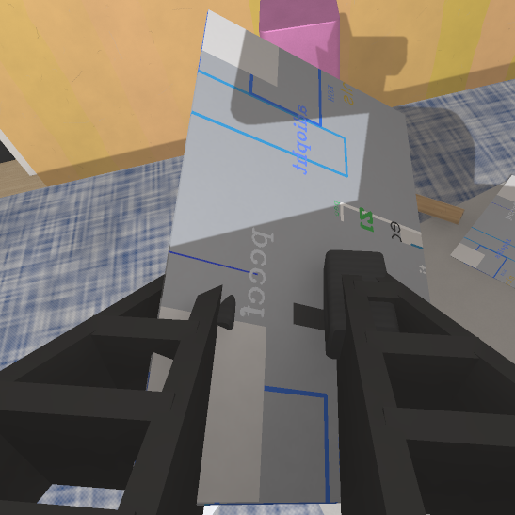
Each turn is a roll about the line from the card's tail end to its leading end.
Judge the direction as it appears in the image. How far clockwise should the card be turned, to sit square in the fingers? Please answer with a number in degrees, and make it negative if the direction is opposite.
-30.2

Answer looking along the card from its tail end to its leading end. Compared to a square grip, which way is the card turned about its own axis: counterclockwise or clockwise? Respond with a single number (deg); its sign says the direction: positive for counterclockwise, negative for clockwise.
-30.2

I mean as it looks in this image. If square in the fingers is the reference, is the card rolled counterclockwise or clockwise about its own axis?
Clockwise

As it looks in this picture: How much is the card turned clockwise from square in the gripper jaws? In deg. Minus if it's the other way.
30.2
